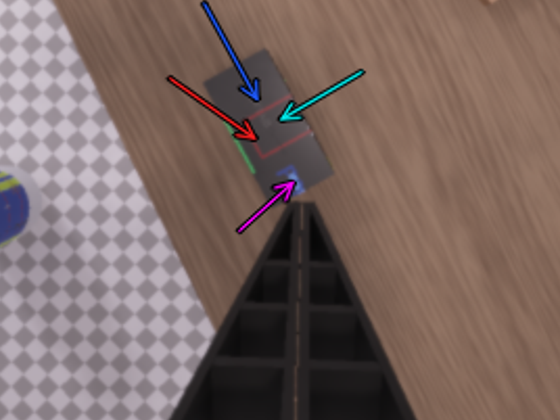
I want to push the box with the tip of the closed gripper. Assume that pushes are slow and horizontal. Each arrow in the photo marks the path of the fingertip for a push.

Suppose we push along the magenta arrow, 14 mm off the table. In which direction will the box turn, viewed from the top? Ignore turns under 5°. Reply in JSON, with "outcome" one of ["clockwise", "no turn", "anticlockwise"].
{"outcome": "anticlockwise"}
